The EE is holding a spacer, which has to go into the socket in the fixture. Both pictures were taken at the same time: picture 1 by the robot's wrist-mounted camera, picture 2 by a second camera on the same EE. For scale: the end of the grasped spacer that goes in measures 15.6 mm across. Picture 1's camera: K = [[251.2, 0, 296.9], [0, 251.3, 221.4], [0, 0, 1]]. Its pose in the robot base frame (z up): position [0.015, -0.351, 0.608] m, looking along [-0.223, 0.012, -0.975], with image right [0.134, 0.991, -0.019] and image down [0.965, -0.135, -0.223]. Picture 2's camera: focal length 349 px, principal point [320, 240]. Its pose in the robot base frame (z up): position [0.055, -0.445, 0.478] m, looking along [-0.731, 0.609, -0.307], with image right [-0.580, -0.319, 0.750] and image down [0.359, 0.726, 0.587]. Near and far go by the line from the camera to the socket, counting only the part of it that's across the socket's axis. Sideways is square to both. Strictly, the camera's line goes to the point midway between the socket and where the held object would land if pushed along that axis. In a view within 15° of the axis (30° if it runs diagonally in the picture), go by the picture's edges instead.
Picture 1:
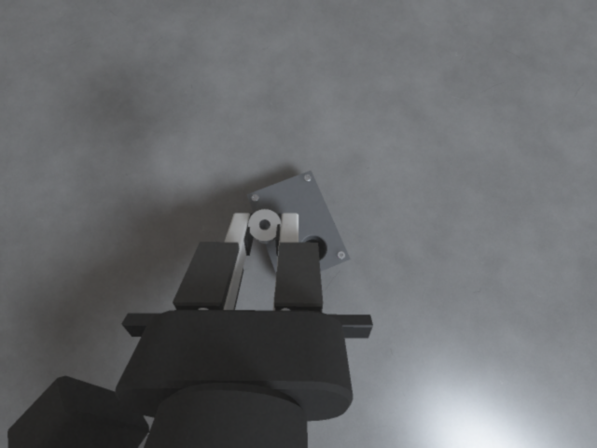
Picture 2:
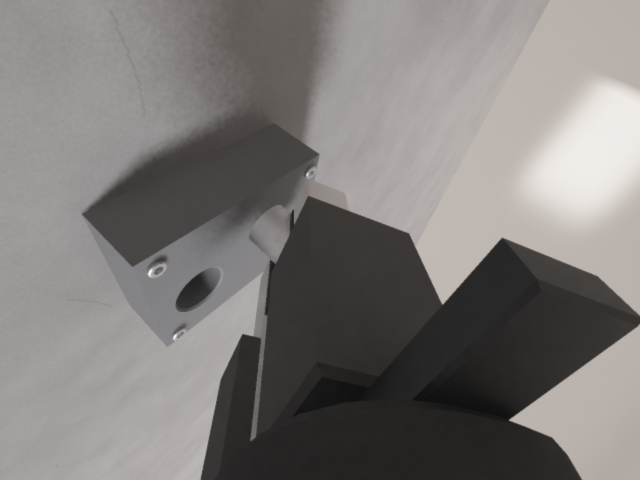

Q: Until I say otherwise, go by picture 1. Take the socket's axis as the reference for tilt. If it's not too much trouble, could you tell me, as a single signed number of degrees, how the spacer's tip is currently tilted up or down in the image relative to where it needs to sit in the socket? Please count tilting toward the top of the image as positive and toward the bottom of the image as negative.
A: -2.9°
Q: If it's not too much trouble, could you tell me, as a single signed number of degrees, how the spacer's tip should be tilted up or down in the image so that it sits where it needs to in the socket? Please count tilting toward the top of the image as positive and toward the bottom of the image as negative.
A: +2.9°
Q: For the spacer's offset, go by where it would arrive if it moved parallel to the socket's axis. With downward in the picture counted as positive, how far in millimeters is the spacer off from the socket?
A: -9.7 mm
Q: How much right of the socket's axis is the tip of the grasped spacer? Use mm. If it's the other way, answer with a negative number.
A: -35.2
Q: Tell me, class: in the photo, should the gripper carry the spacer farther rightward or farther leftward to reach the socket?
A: It should carry it farther rightward.
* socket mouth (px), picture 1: [313, 248]
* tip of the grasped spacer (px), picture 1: [266, 233]
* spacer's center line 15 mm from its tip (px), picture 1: [265, 228]
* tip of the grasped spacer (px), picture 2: [266, 223]
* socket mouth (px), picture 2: [200, 289]
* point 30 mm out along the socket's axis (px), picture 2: [257, 344]
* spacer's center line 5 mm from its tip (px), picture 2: [277, 233]
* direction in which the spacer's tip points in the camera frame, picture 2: [-0.73, -0.65, 0.21]
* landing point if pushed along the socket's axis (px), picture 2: [246, 207]
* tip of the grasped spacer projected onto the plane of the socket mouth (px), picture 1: [267, 235]
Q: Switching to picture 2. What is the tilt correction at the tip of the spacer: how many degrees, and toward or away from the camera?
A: 6.1° away from the camera
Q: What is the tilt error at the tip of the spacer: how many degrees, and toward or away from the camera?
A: 6.1° toward the camera
